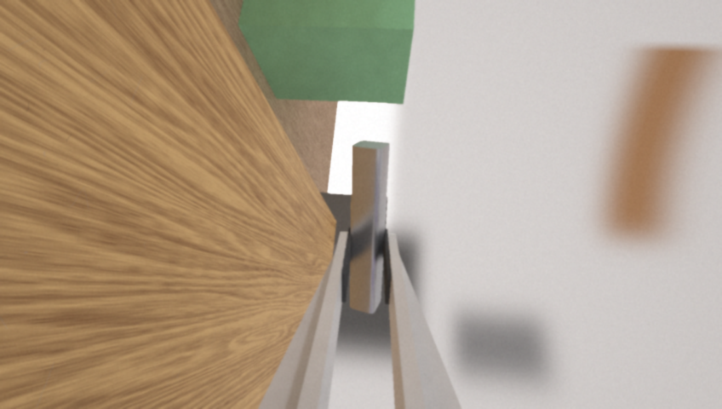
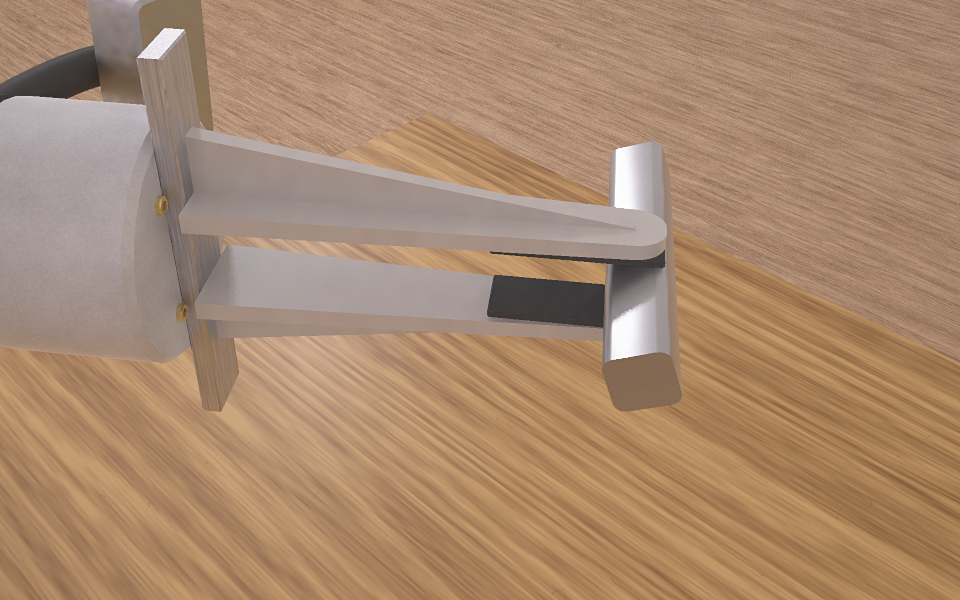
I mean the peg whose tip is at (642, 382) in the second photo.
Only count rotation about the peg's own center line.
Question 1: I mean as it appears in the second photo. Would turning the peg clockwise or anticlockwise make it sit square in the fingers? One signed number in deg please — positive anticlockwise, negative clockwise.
-20
